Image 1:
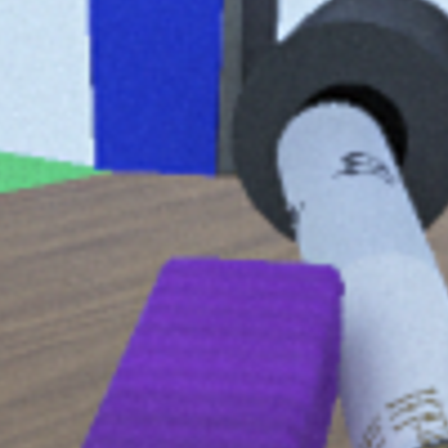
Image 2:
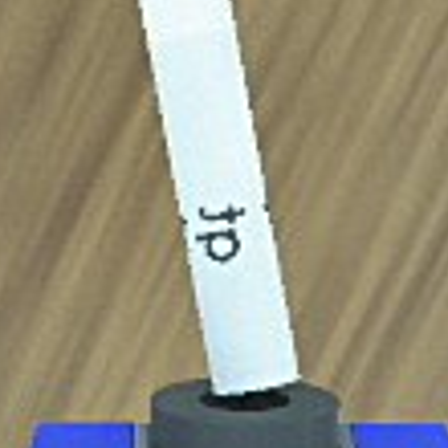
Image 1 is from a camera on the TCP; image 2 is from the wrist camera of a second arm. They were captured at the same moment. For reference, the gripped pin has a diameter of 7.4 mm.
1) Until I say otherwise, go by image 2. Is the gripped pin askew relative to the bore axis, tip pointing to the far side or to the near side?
near side
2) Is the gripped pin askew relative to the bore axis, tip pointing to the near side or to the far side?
near side
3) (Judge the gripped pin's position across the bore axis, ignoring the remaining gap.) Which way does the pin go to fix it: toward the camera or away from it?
Toward the camera, 1.1 mm.
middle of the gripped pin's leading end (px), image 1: [332, 156]
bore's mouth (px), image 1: [350, 139]
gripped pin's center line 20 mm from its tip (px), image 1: [365, 254]
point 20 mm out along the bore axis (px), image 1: [321, 189]
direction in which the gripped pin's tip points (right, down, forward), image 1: [-0.18, -0.36, 0.92]
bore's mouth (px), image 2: [244, 399]
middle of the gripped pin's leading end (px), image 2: [256, 384]
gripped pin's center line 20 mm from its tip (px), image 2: [214, 157]
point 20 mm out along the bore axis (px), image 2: [248, 168]
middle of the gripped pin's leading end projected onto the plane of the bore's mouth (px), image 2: [256, 396]
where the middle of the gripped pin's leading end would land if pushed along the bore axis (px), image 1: [333, 154]
